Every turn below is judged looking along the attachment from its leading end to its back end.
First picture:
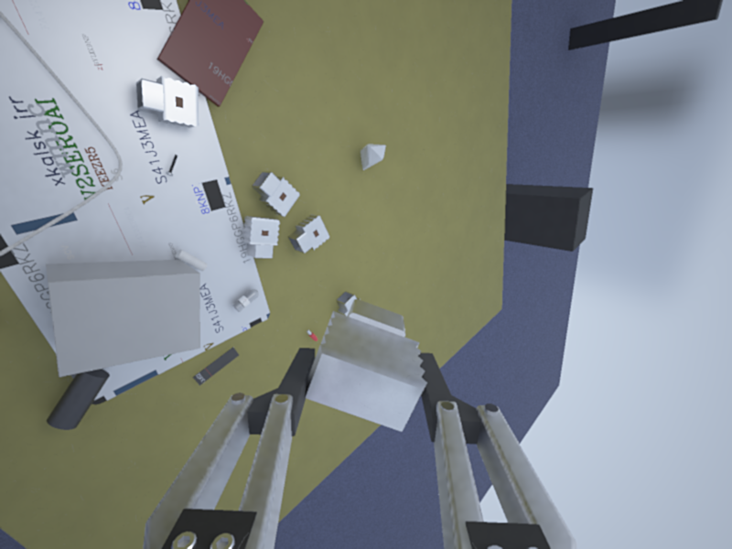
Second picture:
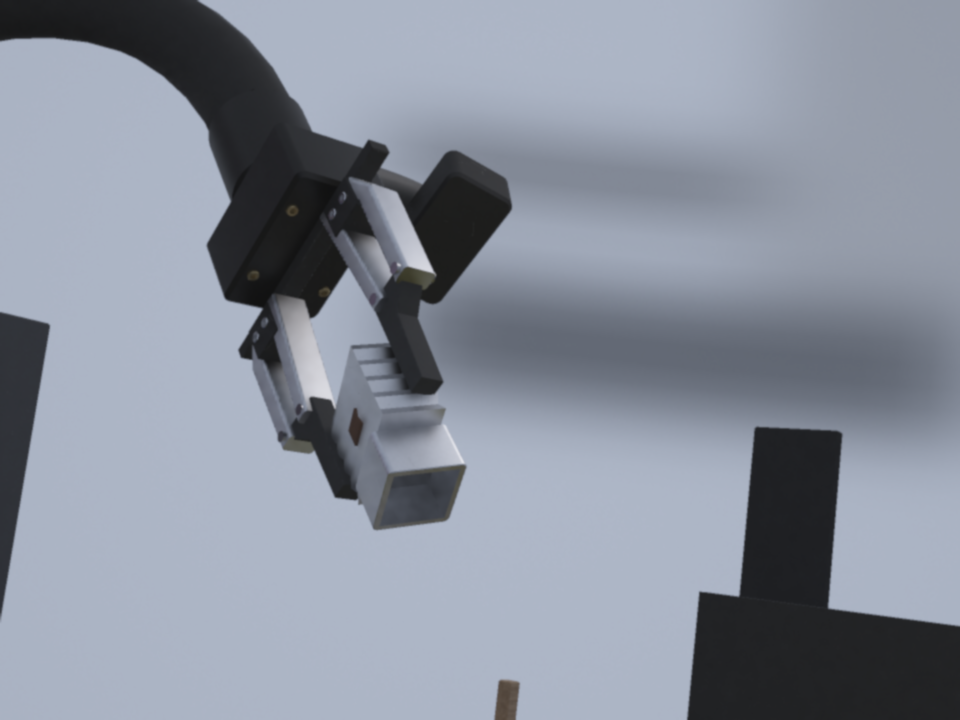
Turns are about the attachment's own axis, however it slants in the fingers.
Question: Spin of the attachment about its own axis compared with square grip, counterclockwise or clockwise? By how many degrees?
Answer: counterclockwise, 18 deg
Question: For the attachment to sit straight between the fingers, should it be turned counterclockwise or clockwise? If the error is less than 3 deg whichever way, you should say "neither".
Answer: clockwise
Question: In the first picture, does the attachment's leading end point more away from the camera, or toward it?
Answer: away
